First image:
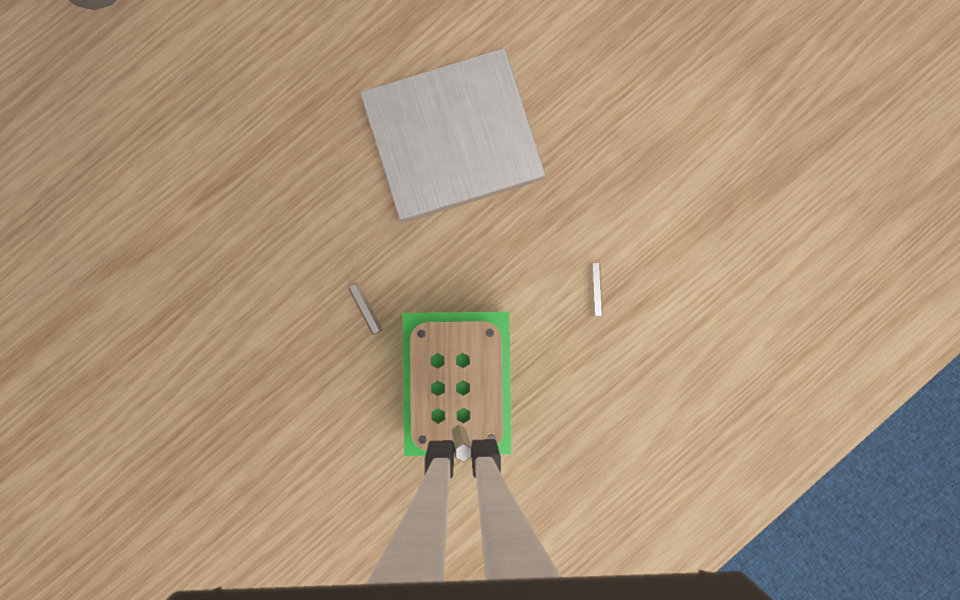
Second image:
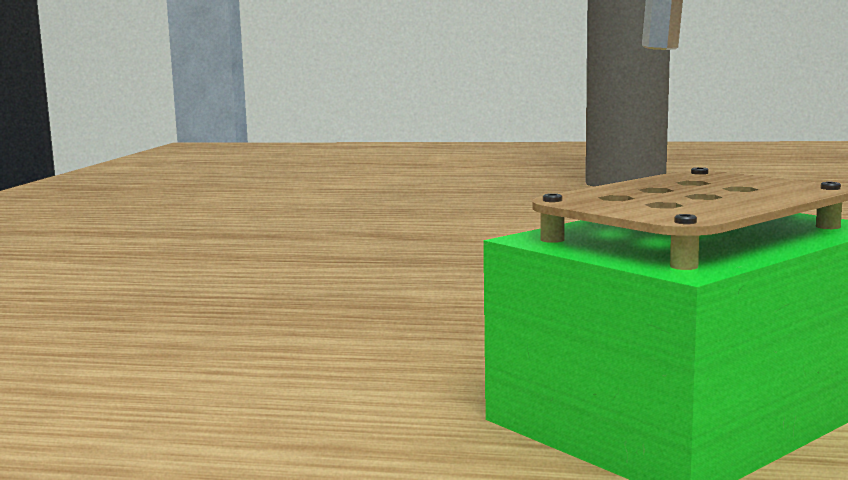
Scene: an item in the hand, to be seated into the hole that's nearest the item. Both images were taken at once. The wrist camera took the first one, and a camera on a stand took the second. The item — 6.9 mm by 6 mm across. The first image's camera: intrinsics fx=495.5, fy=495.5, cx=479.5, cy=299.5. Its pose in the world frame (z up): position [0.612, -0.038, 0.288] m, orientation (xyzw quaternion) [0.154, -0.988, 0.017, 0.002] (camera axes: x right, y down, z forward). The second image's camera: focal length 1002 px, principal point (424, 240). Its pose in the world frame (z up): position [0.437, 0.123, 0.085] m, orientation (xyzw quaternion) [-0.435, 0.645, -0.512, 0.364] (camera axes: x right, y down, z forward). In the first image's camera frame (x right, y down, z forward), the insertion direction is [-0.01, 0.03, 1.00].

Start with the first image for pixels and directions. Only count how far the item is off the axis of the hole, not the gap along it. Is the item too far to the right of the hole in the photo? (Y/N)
N

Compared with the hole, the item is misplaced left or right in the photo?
Left

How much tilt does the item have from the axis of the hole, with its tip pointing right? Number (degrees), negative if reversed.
-5

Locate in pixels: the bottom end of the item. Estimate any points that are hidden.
(458, 432)

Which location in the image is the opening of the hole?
(463, 415)

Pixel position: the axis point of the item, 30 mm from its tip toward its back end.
(463, 452)

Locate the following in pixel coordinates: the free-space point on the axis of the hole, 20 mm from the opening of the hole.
(462, 424)

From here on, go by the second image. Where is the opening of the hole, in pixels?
(663, 205)

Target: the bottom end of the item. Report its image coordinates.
(659, 48)

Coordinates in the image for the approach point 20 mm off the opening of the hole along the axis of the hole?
(666, 103)

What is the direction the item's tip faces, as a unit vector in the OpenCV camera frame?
[-0.03, 0.96, 0.28]

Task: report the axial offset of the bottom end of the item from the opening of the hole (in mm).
30.6 mm

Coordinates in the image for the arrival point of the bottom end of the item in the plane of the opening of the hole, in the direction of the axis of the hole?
(655, 205)

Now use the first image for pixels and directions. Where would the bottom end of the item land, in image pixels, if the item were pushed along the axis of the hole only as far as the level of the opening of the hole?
(461, 417)

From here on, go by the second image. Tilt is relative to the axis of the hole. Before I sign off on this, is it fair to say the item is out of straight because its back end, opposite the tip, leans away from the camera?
No

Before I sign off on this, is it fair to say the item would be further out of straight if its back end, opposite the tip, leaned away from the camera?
No
